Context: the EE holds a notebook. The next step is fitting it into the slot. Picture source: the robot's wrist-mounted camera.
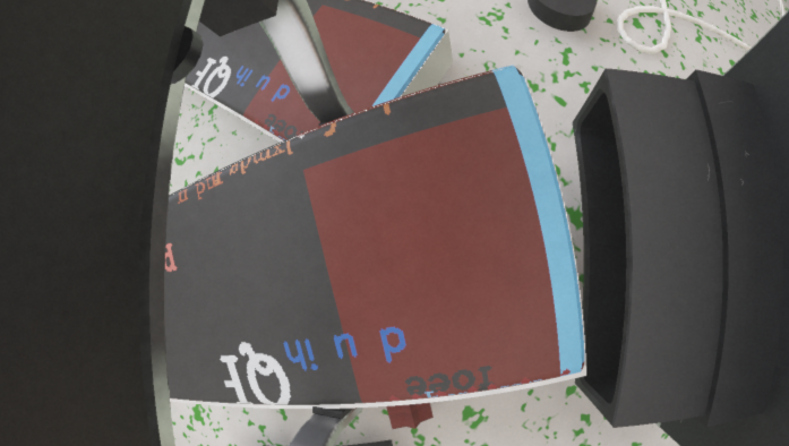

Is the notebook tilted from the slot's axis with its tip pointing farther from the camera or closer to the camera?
Closer
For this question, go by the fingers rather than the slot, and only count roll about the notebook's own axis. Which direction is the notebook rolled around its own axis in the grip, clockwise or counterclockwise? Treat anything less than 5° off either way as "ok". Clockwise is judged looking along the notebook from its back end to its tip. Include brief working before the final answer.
Across its tip, its midline runs from x=514, y=80 to x=574, y=354
Square in the fingers, that would run from x=513, y=89 to x=579, y=361
So it's rolled about 9° clockwise
Final answer: Clockwise
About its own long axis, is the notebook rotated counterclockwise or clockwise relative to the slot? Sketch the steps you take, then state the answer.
Across its tip, its midline runs from x=514, y=80 to x=574, y=354
Matched to the slot, that would run from x=513, y=89 to x=579, y=361
So it's rolled about 9° clockwise
Final answer: Clockwise
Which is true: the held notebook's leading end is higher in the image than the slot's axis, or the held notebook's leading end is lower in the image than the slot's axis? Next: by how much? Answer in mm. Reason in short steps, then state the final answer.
Tip at x=555, y=218, slot at x=603, y=246
Gap along the axis ≈ 12.0 mm
Pushed straight in, it lands at x=603, y=219
Its miss has a component of 27.9 px up in the image
Scale that way ≈ 4.5 px/mm
Offset = 27.9 / 4.5 = 6.2 mm
Final answer: Higher, 6.2 mm
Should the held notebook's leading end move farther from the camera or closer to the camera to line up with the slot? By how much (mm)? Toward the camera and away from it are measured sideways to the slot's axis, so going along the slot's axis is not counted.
Farther, 0.5 mm
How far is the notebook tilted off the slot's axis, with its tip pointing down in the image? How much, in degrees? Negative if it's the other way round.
-13
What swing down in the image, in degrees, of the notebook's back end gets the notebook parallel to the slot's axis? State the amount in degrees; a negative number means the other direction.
-13
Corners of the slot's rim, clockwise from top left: x=602, y=86, x=609, y=409, x=578, y=376, x=575, y=127
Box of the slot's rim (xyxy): [575, 86, 609, 409]
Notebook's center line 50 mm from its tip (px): x=349, y=266
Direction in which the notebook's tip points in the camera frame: [0.89, -0.22, -0.39]
